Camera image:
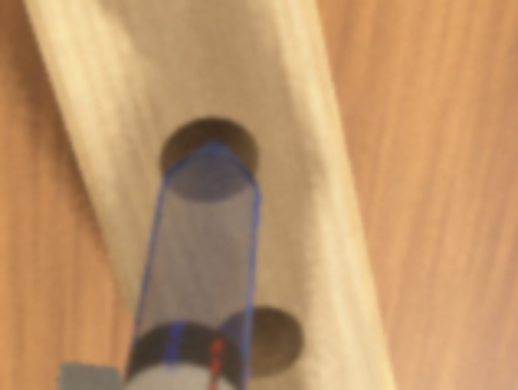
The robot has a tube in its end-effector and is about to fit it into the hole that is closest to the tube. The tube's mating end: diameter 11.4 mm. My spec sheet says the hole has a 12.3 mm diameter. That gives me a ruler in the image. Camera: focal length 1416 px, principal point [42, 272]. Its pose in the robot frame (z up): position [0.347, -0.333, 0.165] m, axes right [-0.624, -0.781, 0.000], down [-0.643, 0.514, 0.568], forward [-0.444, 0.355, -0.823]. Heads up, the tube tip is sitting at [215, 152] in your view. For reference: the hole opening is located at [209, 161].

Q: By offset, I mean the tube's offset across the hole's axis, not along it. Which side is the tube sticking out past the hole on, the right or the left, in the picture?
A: right
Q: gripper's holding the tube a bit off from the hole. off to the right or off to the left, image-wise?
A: to the right
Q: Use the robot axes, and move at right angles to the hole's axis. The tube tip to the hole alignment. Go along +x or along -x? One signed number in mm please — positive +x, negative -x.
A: -2.4
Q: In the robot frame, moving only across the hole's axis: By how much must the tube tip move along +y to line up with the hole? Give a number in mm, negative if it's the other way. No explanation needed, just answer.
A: +2.1
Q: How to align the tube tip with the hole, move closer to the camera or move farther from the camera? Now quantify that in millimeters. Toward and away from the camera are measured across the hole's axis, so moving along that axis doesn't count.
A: 3.0 mm farther
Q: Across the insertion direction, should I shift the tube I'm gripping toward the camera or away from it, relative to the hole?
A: I should shift it away from the camera.
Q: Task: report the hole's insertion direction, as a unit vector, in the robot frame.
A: [0.00, 0.00, -1.00]
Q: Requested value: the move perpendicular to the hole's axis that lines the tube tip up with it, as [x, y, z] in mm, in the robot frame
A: [-2.4, 2.1, 0.0]
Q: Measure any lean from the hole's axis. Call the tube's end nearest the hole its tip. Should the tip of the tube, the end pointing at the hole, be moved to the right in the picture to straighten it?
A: No
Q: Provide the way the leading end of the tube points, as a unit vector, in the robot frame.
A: [-0.10, -0.13, -0.99]
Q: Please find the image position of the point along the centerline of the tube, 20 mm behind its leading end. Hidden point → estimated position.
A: [203, 243]
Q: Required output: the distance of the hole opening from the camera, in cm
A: 17.5 cm
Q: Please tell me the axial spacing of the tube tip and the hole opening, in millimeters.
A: 3.3
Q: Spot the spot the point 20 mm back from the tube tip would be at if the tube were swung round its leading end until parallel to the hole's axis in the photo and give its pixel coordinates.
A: [234, 244]
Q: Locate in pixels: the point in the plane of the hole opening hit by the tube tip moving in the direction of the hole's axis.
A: [212, 138]
